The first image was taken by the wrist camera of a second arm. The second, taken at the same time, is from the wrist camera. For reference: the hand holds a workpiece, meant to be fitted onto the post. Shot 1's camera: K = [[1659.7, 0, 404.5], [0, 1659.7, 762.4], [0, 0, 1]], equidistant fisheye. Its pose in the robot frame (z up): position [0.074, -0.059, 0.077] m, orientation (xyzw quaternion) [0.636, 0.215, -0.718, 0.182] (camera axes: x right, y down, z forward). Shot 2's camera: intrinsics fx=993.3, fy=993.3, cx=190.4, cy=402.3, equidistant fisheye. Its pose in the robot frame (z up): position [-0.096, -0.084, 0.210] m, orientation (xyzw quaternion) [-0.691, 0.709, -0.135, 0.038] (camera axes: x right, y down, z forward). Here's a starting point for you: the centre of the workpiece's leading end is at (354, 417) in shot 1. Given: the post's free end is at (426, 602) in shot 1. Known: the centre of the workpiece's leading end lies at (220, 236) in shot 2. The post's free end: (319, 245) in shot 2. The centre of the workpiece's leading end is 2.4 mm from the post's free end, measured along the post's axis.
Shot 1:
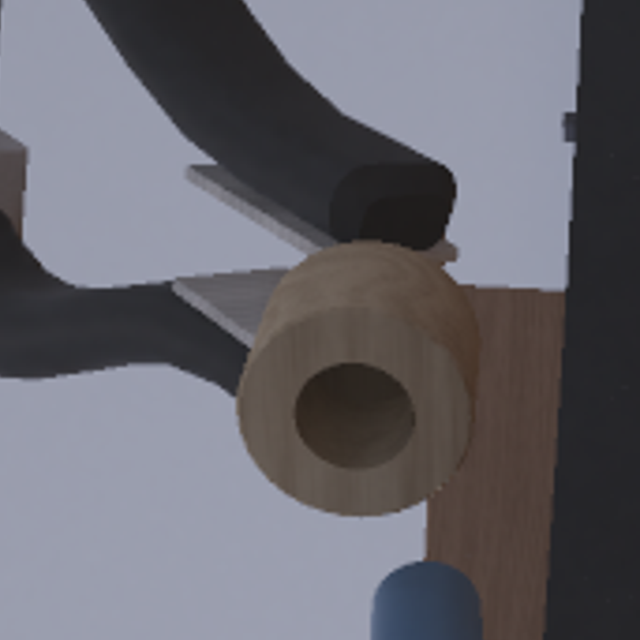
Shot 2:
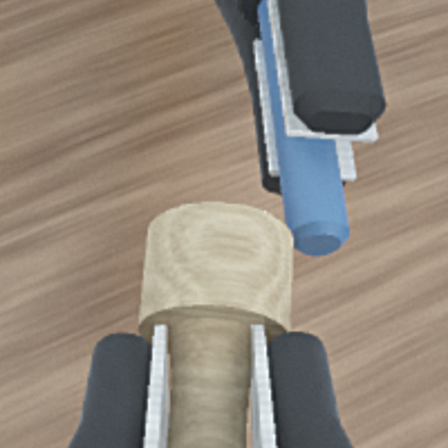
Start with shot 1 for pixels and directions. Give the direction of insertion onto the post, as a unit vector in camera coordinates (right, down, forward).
[0.00, 0.54, -0.84]
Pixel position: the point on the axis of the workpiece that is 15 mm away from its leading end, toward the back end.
(371, 336)
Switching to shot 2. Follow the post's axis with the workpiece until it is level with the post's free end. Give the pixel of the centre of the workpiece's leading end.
(219, 220)
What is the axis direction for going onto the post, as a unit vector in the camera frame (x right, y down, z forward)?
[-0.06, -0.93, 0.36]
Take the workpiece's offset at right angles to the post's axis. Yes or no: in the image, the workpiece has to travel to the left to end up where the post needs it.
No
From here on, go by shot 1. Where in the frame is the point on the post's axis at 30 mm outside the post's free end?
(422, 460)
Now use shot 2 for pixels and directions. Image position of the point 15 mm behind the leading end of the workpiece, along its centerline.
(213, 345)
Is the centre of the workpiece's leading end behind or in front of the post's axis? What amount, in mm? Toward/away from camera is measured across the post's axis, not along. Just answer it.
In front, 9.3 mm
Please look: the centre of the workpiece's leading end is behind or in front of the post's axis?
In front
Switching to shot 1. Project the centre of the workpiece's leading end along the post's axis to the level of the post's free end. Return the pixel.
(353, 428)
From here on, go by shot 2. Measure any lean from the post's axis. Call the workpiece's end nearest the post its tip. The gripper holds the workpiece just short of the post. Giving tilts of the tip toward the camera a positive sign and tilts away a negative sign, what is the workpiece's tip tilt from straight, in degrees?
+2°
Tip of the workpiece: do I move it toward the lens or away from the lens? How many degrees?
Away from the lens, 2°
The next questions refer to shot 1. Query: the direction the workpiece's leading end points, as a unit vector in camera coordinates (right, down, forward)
[-0.07, 0.64, -0.77]
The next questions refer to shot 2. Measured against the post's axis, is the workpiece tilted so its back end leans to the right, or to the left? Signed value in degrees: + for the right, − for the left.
-8
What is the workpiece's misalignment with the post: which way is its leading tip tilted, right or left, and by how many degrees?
Right, 8 degrees
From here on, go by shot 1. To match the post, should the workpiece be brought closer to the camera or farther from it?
Farther
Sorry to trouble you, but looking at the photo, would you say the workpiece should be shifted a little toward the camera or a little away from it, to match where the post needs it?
away
